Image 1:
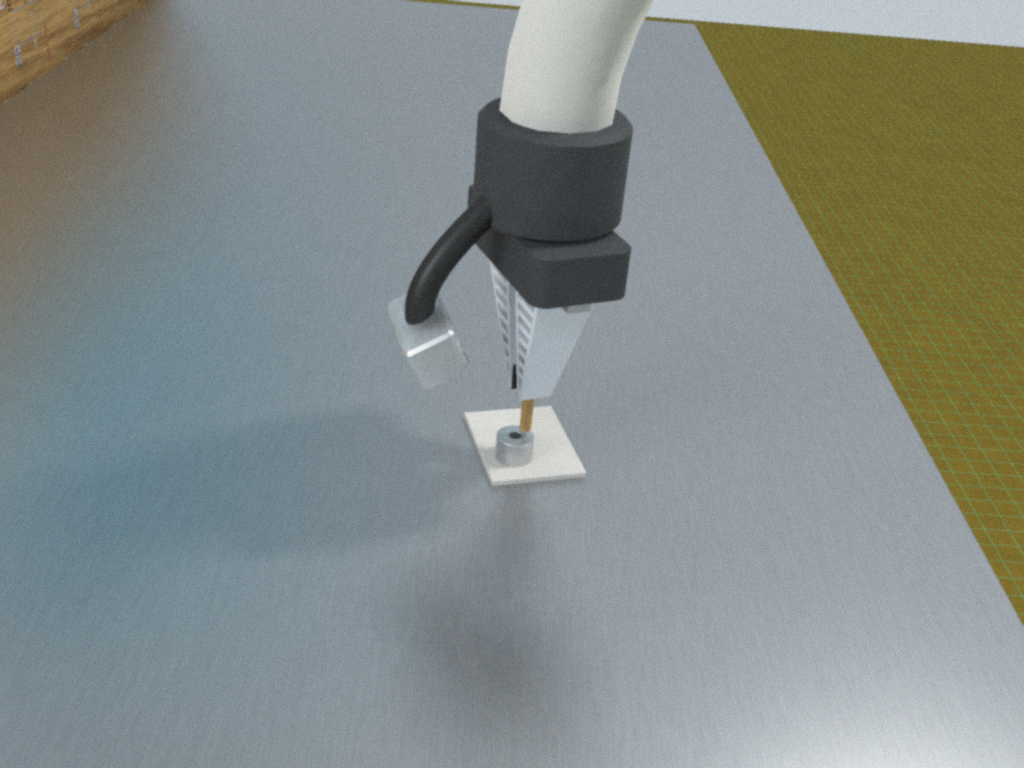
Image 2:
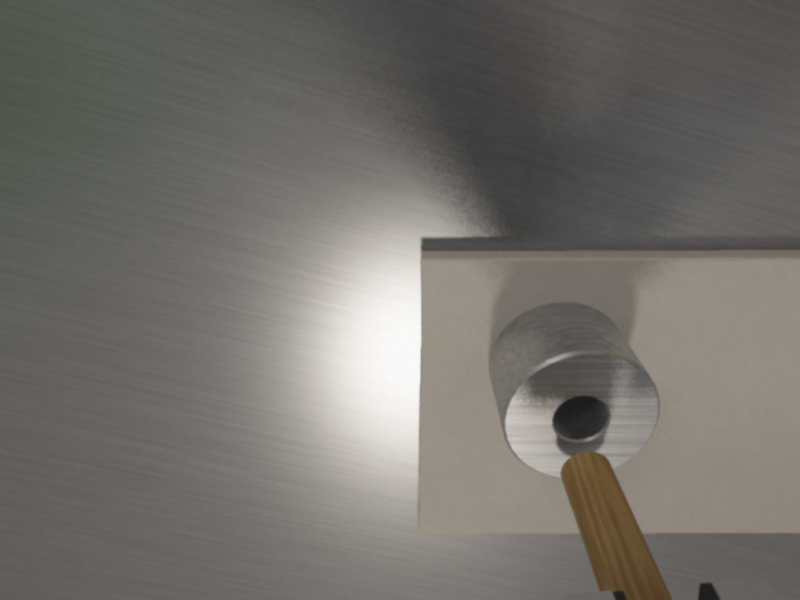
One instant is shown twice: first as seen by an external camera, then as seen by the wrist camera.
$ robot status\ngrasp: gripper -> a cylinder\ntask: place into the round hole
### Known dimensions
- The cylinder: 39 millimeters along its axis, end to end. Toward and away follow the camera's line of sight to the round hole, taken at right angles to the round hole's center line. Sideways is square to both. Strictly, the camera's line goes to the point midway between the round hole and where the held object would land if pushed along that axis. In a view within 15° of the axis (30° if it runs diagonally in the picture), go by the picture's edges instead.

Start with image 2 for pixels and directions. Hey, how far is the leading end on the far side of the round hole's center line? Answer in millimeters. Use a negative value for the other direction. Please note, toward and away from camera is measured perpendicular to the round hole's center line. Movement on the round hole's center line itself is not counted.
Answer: 4.9
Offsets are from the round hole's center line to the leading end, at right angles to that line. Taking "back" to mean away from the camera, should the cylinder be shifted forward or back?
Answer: forward
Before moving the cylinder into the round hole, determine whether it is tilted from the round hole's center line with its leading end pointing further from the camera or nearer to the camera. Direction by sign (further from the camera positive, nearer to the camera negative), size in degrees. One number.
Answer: 0
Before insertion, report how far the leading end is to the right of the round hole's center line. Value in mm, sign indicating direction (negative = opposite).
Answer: -2.0
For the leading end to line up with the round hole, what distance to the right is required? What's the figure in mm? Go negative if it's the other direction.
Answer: 2.0
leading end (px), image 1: [525, 429]
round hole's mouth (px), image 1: [515, 435]
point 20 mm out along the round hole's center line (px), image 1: [518, 403]
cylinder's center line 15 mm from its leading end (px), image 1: [527, 405]
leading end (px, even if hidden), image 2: [584, 467]
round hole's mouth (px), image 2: [581, 419]
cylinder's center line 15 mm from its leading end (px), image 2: [622, 563]
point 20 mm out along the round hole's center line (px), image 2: [634, 541]
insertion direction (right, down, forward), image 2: [0.00, -0.44, 0.90]
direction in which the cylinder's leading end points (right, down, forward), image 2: [0.00, -0.44, 0.90]
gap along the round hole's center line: 3.1 mm
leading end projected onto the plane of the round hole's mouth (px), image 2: [578, 451]
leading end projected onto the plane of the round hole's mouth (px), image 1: [524, 434]
